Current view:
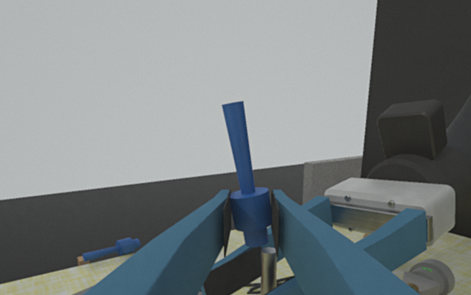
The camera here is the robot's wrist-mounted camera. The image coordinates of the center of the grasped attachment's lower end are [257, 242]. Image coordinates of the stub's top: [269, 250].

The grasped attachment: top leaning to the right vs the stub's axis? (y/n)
no

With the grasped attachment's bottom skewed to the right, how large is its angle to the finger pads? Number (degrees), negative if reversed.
10

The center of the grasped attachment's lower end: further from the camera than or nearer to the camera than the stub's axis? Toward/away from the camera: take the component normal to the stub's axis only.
further

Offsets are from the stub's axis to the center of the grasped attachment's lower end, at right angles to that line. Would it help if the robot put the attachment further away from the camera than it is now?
No
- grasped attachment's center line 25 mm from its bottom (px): [249, 197]
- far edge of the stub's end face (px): [268, 247]
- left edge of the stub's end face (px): [261, 250]
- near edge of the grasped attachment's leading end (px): [256, 247]
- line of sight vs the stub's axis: 67°
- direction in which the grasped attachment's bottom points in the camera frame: [0.17, 0.94, 0.28]
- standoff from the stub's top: 2 mm
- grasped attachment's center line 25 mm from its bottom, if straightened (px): [257, 197]
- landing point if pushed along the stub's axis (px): [257, 245]
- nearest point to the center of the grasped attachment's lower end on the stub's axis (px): [269, 247]
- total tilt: 10°
